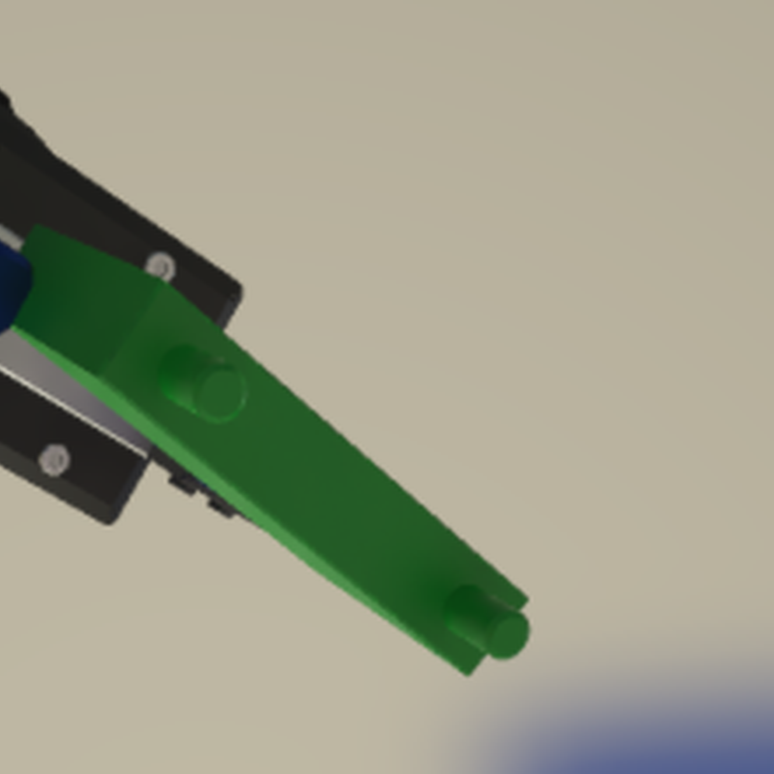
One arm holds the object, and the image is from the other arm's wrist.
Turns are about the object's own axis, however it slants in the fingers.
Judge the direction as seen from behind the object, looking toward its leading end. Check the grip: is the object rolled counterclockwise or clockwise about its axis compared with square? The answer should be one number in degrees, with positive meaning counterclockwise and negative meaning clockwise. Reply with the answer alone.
7
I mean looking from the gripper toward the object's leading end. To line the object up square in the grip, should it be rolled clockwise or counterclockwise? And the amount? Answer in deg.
clockwise, 7°
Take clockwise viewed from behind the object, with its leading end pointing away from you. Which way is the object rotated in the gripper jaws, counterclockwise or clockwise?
counterclockwise
